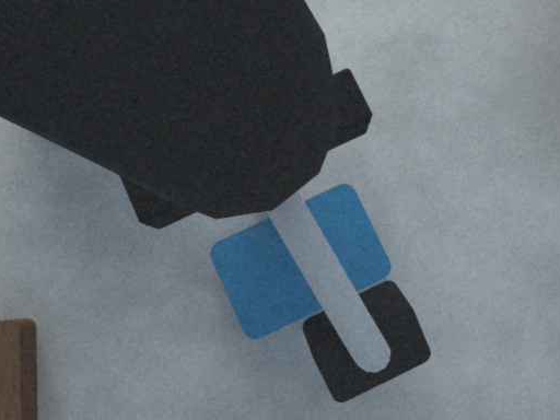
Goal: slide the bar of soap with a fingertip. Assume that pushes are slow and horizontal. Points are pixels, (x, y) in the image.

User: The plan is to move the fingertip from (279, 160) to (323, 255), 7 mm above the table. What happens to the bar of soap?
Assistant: It slides, and turns clockwise by about 20° (seen from above).
